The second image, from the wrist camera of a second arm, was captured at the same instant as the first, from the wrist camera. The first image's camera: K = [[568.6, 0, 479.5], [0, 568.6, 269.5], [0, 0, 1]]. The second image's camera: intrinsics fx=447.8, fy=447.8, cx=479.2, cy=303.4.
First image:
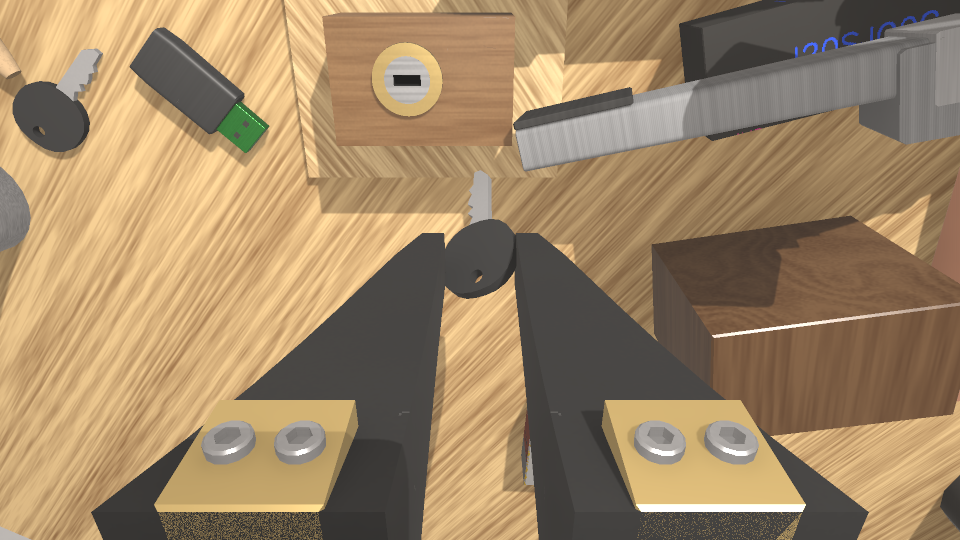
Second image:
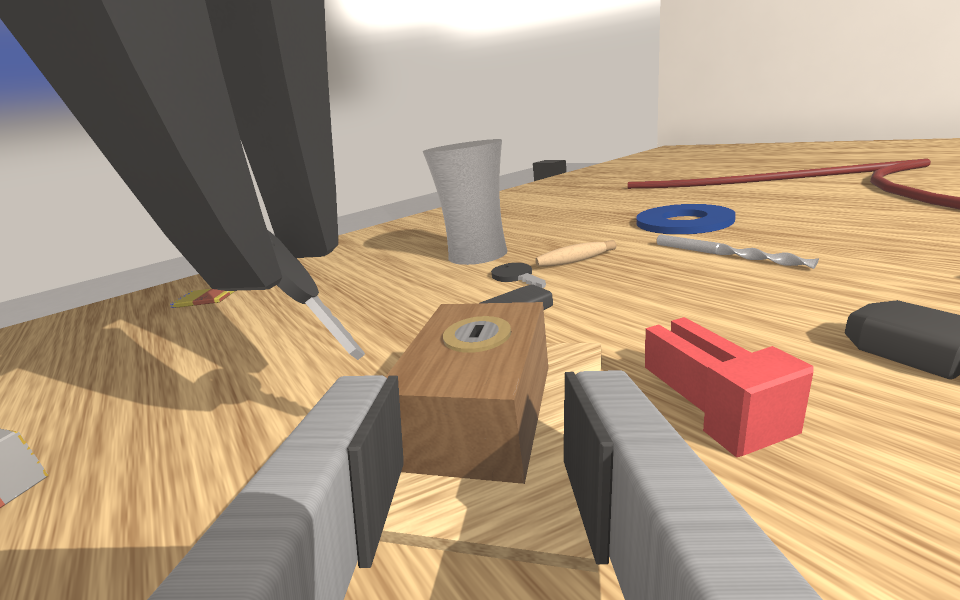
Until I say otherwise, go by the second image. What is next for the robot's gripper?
Swing the gripped key's tail end 26.3° to the right and 14.6° nearer to the camera, pivoting on its tip. Roll it 29.6° clockwise, as seen from its tail end. Move the gripped key 3.26 cm to the right and 0.65 cm further from the camera. Then push it straight in.
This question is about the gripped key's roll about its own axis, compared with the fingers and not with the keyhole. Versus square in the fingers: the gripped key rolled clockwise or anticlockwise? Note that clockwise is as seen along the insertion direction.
Anticlockwise
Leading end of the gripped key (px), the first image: (479, 173)
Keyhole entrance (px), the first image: (407, 80)
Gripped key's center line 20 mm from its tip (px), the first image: (479, 226)
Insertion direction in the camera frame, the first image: [0.00, -0.45, 0.89]
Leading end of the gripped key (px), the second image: (361, 356)
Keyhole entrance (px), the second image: (476, 331)
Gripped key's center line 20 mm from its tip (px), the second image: (311, 298)
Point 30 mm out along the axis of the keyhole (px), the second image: (461, 232)
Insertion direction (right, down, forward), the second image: [0.13, 0.91, 0.40]
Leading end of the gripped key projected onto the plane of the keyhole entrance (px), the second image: (364, 367)
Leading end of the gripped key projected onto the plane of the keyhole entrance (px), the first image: (479, 170)
